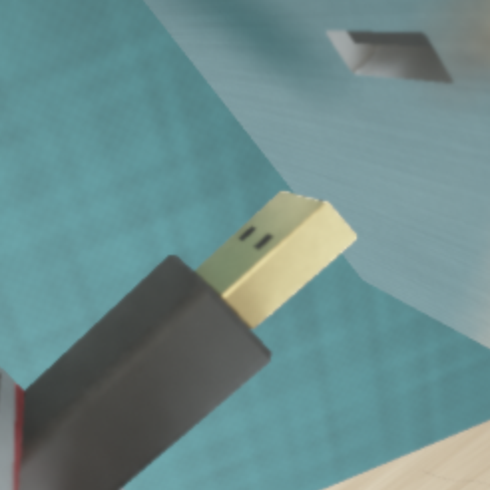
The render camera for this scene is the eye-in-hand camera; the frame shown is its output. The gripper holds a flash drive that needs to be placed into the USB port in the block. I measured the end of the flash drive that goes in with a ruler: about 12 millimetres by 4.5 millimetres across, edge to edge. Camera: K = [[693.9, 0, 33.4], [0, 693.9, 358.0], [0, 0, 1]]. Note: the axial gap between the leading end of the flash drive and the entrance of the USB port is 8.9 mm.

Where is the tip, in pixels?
(317, 211)
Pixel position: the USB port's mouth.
(384, 55)
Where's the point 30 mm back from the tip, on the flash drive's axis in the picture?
(86, 418)
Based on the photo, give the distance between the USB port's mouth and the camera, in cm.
6.4 cm
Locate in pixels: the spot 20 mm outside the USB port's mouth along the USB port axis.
(191, 244)
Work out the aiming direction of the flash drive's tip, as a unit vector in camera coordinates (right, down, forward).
[0.71, -0.67, -0.23]
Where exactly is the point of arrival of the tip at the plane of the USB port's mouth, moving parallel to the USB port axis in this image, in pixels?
(392, 140)
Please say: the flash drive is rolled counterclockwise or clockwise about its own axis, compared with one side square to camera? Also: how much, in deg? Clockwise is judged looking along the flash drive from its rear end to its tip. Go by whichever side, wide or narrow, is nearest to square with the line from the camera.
clockwise, 19°
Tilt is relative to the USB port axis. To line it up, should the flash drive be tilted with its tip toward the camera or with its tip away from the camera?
Tilt it 2° with its tip away from the camera.
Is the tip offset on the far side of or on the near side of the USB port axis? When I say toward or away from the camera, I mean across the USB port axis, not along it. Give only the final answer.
far side
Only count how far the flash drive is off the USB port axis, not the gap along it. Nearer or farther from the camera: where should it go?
nearer
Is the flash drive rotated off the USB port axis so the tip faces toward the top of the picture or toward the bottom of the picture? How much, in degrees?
down, 1°
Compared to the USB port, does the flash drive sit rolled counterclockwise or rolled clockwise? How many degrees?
counterclockwise, 13°
